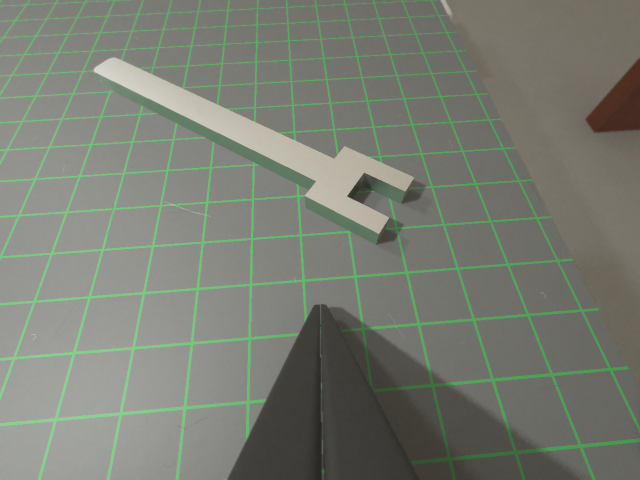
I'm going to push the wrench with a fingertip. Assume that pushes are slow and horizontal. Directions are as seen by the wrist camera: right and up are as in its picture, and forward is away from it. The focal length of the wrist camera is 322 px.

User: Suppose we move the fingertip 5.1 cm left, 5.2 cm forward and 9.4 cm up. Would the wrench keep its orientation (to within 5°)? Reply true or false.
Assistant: true

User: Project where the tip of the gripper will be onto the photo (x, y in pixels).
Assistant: [234, 131]

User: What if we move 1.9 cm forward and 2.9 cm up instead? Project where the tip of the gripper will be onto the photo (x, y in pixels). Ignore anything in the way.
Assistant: [320, 241]
